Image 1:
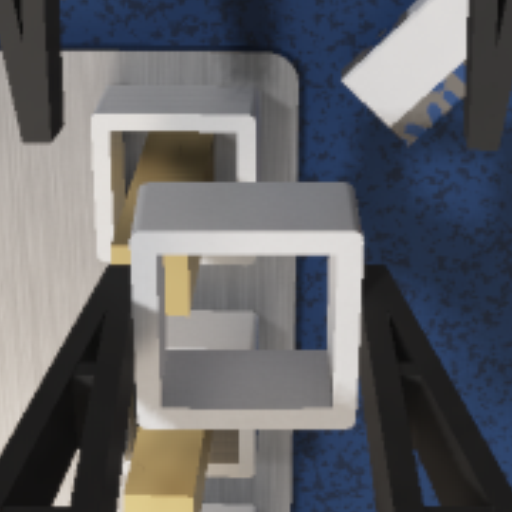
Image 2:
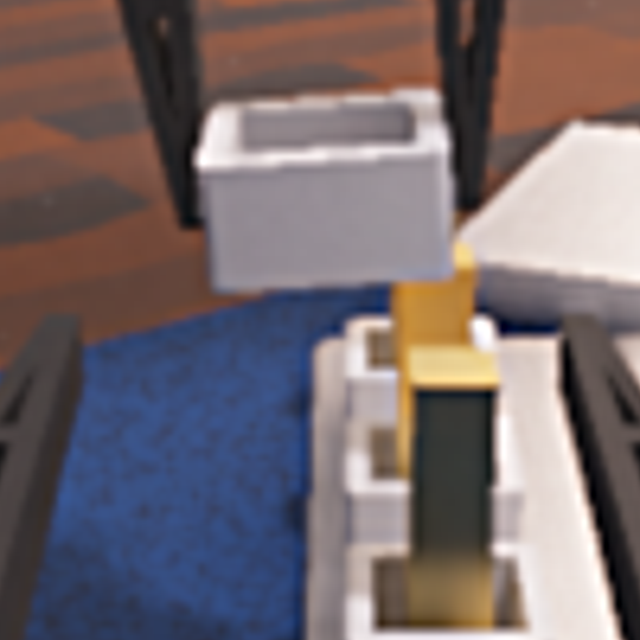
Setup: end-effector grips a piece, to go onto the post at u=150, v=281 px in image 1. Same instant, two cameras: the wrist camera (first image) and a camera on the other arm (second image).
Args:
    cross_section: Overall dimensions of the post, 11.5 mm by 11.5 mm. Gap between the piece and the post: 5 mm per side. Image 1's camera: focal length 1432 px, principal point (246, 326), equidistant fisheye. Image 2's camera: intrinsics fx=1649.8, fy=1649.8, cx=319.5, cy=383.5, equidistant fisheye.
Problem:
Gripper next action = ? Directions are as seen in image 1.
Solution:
Swing the piece's tail end 3 deg to the left, pivoting on its leading end. Move the piece 13.1 mm to the left and 13.9 mm away from the viewer. Then guide it straight on.

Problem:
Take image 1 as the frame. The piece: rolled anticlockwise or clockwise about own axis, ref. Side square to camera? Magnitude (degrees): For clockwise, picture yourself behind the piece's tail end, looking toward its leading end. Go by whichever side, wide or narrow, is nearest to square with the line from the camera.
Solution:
0 deg
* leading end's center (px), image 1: (246, 278)
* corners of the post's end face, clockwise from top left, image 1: (110, 245), (187, 247), (189, 316), (113, 314)
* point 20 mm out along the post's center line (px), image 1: (132, 347)
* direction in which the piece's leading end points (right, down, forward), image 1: [0.00, -0.48, 0.88]
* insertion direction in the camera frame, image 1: [0.06, -0.48, 0.88]
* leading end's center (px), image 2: (333, 247)
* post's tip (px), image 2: (453, 366)
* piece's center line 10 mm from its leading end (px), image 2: (327, 167)
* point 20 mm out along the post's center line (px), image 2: (456, 221)
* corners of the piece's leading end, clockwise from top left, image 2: (226, 220), (441, 206), (455, 280), (209, 295)
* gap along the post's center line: 20.4 mm
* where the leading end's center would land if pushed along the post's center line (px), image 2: (334, 402)
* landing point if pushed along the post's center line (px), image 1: (254, 215)
